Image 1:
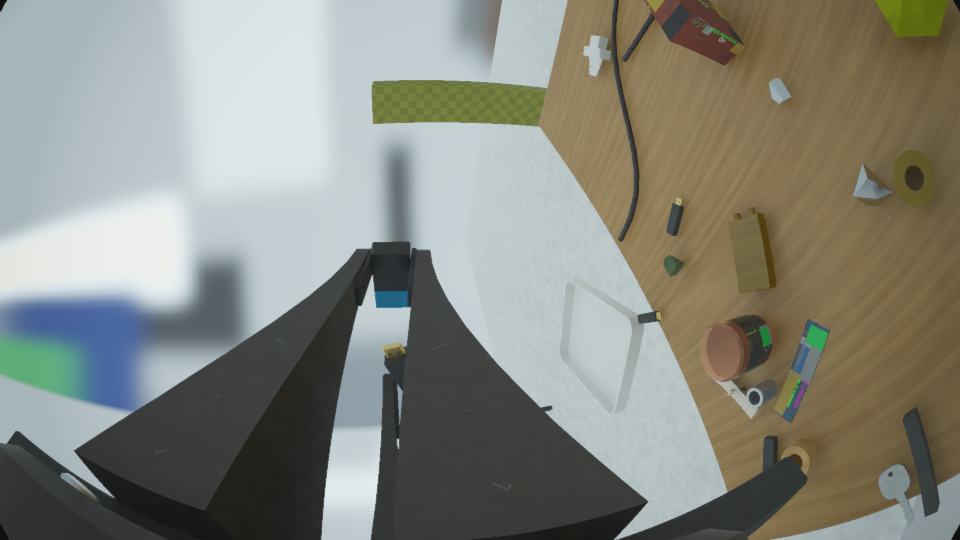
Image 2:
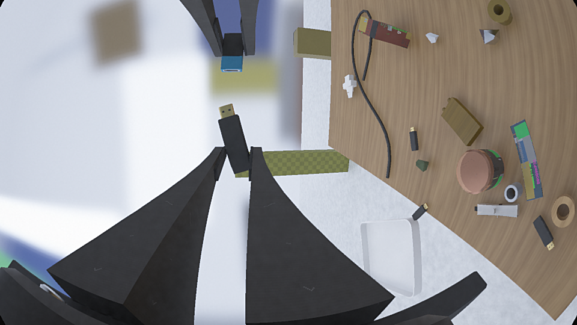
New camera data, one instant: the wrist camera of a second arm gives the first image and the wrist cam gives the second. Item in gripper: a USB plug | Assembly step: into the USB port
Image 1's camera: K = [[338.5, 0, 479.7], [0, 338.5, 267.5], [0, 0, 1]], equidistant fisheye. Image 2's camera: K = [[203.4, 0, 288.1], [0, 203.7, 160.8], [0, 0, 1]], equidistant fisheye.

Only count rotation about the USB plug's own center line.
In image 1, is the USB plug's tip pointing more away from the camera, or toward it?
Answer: toward
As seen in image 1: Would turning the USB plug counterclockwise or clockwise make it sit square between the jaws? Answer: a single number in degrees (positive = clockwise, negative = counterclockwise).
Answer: 0
